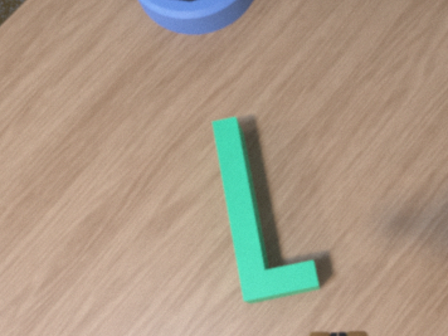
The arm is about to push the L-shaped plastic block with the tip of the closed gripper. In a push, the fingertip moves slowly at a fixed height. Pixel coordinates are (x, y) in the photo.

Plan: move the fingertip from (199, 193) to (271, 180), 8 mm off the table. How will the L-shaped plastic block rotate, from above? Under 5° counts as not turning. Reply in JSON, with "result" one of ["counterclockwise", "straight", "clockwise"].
{"result": "clockwise"}
